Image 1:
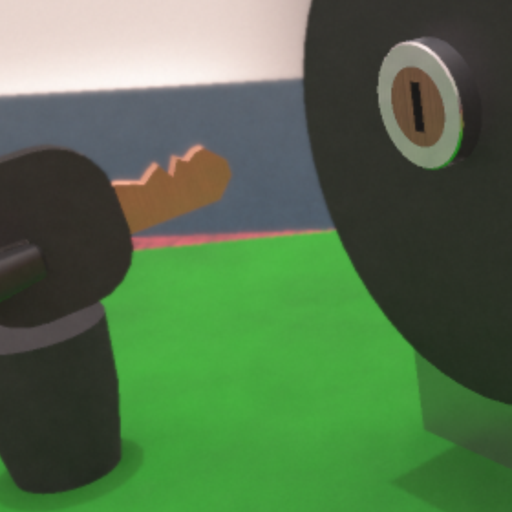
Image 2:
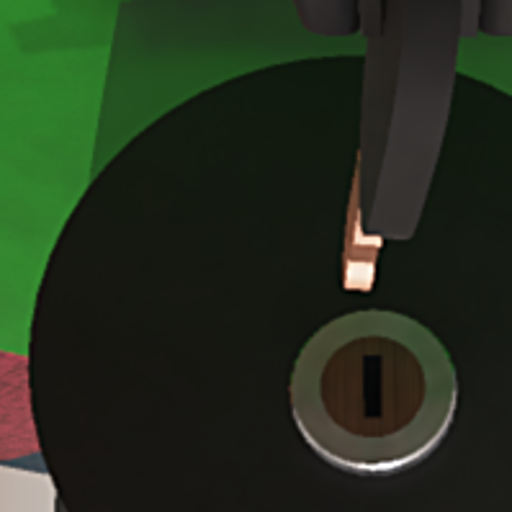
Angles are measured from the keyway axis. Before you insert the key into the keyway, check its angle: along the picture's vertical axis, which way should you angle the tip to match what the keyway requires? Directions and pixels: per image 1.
Down
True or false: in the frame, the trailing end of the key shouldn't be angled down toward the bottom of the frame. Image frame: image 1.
True
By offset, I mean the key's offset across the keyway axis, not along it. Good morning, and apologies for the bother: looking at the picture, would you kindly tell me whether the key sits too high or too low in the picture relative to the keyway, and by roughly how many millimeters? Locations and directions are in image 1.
Too low, by 0.8 mm
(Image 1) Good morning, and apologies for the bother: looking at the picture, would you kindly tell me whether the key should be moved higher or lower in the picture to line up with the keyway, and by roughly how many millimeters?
Higher, by 0.8 mm
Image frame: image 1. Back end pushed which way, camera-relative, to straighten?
Toward the camera.
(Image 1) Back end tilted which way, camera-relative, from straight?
Away from the camera.
